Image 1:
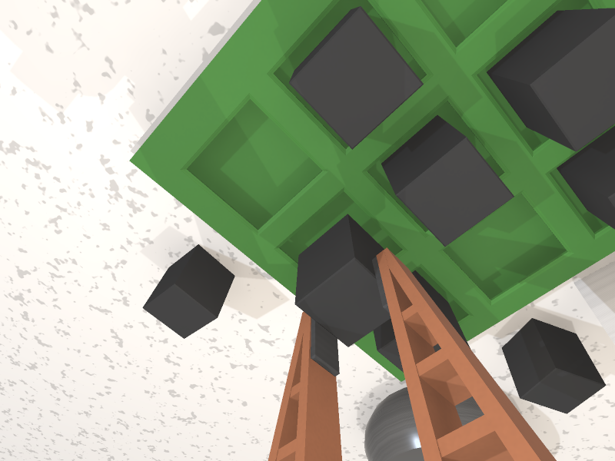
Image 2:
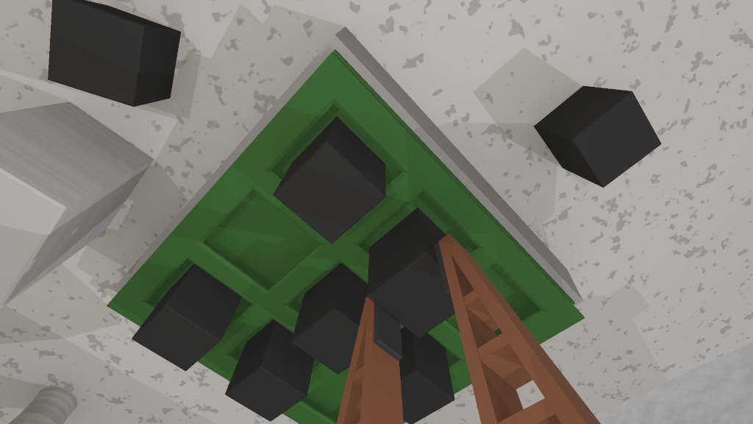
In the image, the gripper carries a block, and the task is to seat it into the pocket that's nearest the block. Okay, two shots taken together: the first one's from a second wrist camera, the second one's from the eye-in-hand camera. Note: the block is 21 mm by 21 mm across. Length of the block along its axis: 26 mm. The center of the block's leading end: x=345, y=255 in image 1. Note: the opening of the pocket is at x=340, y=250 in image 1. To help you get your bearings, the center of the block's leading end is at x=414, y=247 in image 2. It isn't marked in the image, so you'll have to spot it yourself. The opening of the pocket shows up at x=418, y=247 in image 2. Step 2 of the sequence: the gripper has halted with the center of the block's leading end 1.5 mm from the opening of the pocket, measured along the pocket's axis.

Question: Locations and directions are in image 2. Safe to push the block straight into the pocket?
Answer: Yes. It's lined up and straight, so guide it straight in.
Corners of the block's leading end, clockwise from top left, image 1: x=298, y=254, x=347, y=213, x=391, y=255, x=342, y=292
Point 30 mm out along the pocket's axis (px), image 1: x=347, y=310
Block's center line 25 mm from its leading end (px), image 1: x=351, y=304
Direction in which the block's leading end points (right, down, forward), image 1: [0.02, -0.47, 0.88]
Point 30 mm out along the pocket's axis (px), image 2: x=427, y=309
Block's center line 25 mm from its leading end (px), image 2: x=422, y=297
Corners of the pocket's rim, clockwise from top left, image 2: x=358, y=246, x=422, y=192, x=478, y=248, x=414, y=295
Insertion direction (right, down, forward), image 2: [0.02, -0.47, 0.88]
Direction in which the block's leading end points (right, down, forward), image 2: [0.02, -0.47, 0.88]
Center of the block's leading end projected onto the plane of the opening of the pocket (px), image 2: x=414, y=244
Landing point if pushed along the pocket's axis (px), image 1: x=344, y=252
